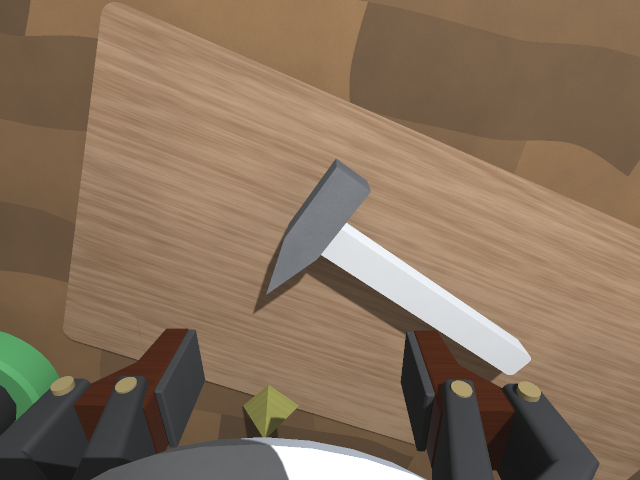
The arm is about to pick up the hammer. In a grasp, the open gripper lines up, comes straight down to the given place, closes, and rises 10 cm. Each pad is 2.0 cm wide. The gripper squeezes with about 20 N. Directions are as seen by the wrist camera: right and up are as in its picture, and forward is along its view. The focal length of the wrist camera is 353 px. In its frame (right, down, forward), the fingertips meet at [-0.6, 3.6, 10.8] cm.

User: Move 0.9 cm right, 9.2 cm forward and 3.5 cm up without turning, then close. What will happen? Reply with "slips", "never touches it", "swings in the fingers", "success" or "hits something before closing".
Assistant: hits something before closing

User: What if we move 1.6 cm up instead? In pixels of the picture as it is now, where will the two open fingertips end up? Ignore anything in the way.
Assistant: [201, 301] and [402, 303]

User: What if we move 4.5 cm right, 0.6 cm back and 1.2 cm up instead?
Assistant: [349, 322] and [565, 324]
